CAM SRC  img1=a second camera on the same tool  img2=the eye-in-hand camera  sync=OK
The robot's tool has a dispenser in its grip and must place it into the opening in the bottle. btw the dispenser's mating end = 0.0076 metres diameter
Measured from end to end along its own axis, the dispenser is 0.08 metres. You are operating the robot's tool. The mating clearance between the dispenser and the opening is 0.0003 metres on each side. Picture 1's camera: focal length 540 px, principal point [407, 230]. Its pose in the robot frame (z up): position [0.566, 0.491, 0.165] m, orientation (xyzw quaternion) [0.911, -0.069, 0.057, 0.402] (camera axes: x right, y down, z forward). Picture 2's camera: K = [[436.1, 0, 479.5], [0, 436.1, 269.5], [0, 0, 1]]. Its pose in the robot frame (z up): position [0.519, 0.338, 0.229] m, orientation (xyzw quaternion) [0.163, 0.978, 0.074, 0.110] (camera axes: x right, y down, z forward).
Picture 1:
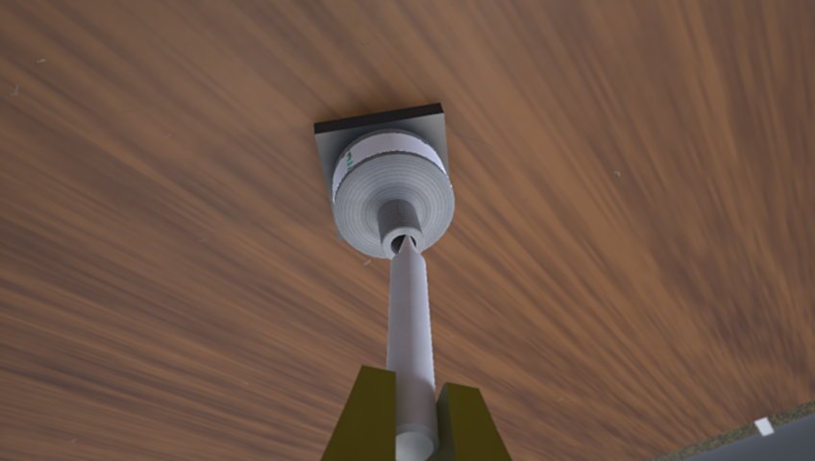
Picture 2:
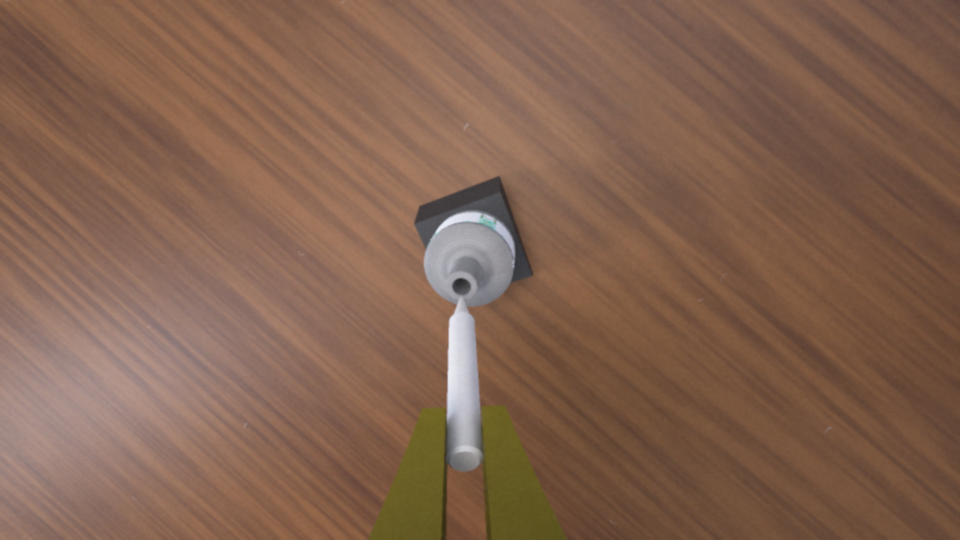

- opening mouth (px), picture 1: [403, 245]
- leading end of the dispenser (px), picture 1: [407, 236]
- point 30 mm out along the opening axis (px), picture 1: [417, 308]
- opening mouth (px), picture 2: [461, 286]
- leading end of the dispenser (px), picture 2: [461, 298]
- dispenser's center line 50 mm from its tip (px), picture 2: [463, 381]
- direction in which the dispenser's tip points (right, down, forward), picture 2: [-0.05, -0.47, 0.88]
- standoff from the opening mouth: 2.1 mm
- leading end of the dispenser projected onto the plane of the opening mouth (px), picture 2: [462, 296]
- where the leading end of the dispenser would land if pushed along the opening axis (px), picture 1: [406, 233]
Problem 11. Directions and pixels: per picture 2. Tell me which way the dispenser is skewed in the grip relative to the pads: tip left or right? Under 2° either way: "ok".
ok
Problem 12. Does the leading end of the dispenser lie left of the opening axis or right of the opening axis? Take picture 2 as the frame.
right
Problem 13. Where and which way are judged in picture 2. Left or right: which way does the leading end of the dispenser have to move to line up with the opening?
left
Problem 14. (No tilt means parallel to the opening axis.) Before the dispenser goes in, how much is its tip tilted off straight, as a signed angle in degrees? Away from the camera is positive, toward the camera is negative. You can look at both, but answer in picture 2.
-2°
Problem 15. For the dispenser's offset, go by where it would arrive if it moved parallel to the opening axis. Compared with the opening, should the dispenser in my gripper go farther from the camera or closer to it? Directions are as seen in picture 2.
It should go closer to the camera.
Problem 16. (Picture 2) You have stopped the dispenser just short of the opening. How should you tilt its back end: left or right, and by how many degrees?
Left, 10°
